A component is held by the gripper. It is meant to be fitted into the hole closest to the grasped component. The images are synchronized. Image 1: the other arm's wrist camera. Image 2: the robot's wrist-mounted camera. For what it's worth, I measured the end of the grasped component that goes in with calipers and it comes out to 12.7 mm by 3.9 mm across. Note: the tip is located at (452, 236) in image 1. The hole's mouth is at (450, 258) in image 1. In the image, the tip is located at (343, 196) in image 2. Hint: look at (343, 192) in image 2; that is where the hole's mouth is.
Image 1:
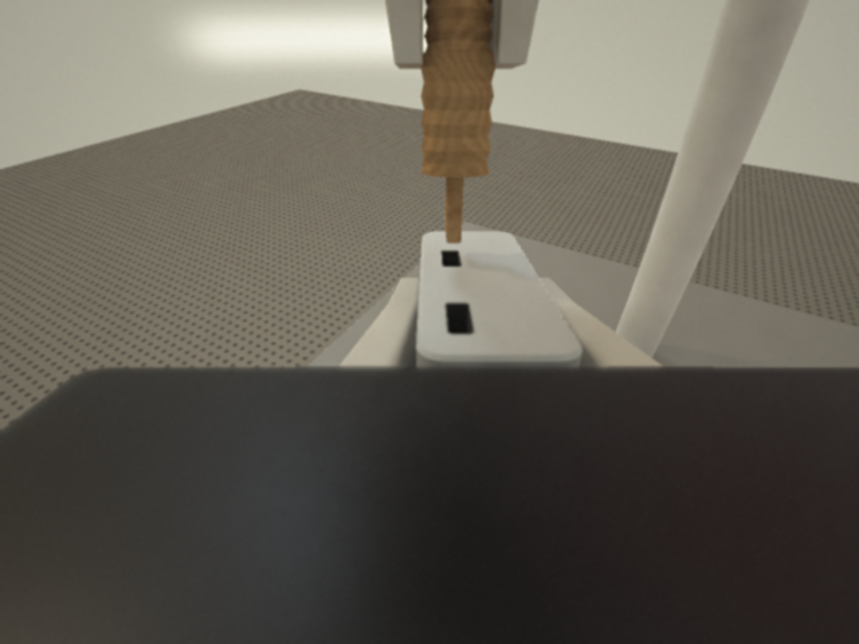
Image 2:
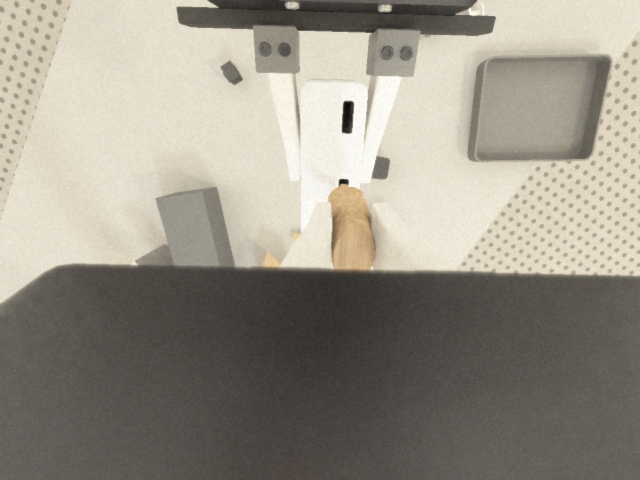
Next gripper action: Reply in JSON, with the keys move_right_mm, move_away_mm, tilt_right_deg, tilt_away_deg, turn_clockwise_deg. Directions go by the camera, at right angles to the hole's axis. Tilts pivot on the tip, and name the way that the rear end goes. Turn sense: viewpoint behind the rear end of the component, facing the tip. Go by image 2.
{"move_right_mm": 0.3, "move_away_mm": 0.1, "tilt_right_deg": 0, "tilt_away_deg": 0, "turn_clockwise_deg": 0}
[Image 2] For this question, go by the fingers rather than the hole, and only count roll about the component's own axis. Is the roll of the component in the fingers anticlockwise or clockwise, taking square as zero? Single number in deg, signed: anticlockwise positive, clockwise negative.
0.0
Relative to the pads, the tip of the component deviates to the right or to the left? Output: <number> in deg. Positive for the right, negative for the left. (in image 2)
0.0
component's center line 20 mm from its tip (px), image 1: (454, 155)
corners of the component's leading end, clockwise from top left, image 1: (445, 230), (458, 230), (461, 243), (446, 243)
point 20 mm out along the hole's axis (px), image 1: (452, 181)
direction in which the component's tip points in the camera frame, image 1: [0.00, 0.88, 0.47]
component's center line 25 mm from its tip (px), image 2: (347, 217)
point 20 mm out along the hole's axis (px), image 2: (345, 207)
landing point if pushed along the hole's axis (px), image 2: (342, 192)
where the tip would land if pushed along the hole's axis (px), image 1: (452, 258)
